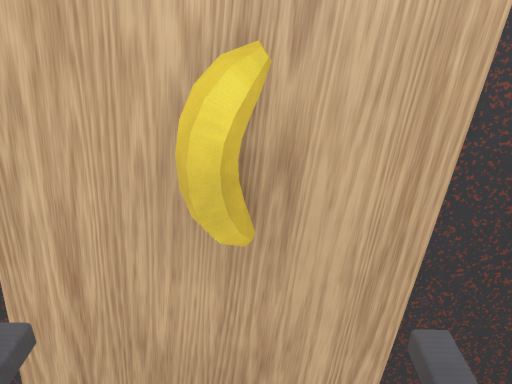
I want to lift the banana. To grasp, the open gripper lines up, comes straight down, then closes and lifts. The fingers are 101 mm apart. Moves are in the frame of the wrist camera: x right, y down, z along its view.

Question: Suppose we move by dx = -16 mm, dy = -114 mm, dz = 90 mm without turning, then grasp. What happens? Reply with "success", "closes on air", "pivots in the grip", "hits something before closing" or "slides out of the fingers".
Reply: closes on air

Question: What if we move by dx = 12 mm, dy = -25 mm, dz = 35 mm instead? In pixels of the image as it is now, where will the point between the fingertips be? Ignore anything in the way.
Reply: (262, 230)

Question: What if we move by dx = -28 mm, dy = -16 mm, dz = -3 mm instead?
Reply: (114, 277)

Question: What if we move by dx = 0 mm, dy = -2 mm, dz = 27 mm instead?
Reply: (227, 301)

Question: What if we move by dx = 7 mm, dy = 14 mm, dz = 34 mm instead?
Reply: (248, 340)

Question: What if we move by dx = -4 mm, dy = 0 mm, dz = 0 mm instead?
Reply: (206, 335)
